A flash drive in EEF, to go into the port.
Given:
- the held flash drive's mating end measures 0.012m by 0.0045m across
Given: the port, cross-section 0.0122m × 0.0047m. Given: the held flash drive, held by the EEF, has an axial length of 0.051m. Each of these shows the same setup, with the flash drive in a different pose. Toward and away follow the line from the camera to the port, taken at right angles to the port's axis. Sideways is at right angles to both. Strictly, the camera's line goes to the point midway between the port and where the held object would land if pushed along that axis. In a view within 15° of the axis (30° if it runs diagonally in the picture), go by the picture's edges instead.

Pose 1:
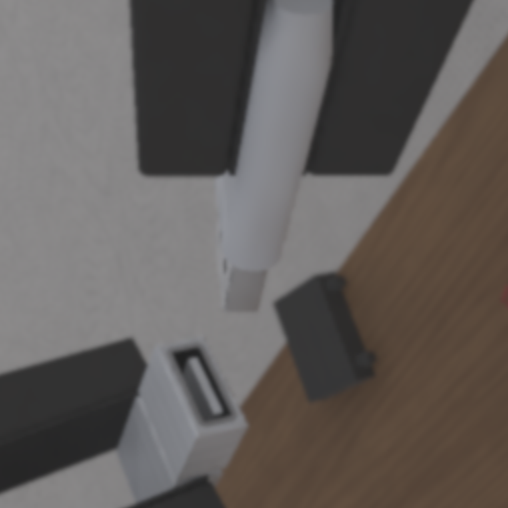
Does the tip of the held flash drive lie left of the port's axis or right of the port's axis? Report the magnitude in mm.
1.7 mm left
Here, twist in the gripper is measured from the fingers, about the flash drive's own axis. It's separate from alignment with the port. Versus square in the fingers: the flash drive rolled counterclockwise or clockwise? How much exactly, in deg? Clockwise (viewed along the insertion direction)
0 deg
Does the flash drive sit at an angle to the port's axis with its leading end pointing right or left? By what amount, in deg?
7 deg right
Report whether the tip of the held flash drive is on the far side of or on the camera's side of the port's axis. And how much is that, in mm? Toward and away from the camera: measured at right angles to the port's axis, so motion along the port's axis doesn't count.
1.4 mm to the far side
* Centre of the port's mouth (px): (201, 383)

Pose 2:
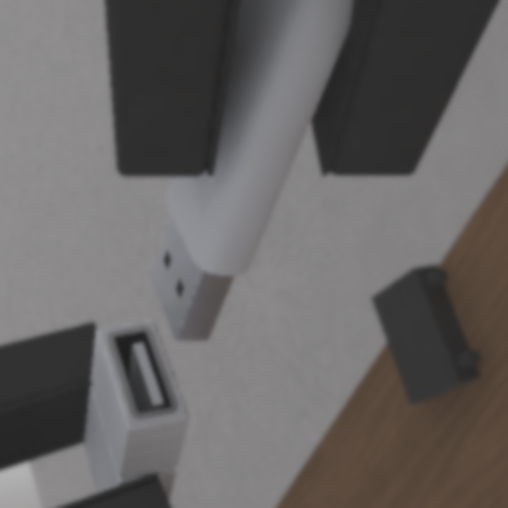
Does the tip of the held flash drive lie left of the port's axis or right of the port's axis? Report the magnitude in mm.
3.0 mm right
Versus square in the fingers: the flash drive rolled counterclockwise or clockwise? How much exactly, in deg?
13 deg counterclockwise
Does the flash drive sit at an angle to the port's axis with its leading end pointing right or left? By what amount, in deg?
7 deg left
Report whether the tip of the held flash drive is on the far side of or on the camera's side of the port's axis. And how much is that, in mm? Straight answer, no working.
2.4 mm to the far side
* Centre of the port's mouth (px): (142, 371)

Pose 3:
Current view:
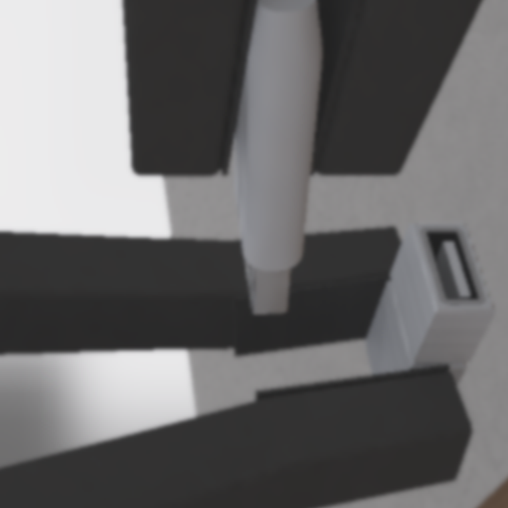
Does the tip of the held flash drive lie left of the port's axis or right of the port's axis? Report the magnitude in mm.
23.0 mm left
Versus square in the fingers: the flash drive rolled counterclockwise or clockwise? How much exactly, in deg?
0 deg
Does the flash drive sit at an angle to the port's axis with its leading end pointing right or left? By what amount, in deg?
5 deg right
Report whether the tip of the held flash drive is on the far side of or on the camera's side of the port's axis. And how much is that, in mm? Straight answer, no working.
18.3 mm to the camera's side
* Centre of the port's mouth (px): (451, 264)

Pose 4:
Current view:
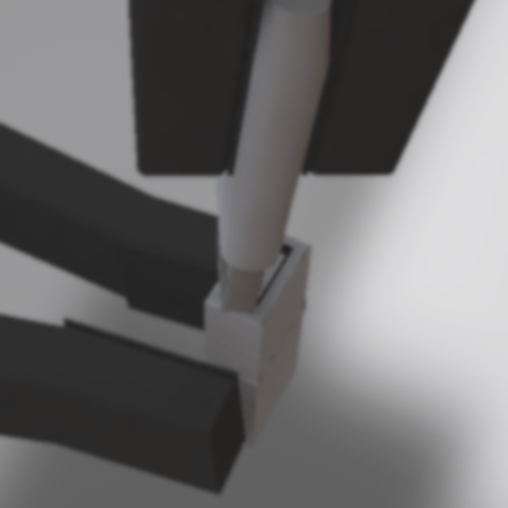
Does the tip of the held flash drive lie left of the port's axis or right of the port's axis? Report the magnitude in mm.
3.2 mm left
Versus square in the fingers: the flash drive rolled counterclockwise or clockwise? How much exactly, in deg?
3 deg clockwise
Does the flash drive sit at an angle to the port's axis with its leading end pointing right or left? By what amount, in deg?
5 deg left
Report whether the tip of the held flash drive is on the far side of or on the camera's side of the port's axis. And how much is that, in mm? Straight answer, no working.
3.0 mm to the camera's side
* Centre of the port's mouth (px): (259, 271)

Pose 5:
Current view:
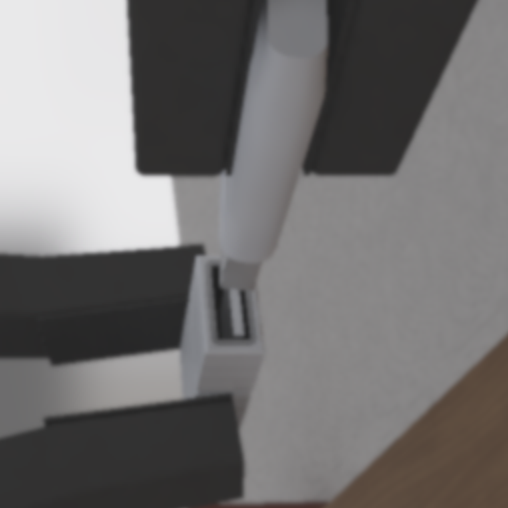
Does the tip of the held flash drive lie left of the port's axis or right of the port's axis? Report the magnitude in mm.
0.7 mm left
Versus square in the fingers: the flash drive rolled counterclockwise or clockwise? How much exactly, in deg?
6 deg clockwise
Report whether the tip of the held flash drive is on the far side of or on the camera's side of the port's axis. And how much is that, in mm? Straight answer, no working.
1.7 mm to the far side
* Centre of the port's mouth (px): (230, 301)
